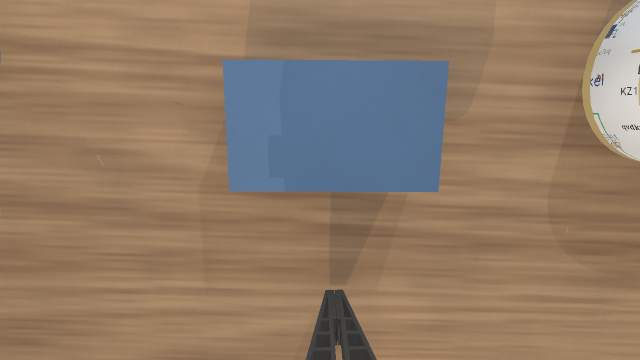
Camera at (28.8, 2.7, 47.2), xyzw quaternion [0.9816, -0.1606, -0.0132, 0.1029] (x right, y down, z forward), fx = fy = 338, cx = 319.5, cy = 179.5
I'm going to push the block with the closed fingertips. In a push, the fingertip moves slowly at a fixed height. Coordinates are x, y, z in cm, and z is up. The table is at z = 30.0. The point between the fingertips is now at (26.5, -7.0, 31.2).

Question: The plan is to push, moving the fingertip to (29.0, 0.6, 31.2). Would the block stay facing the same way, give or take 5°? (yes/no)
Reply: yes
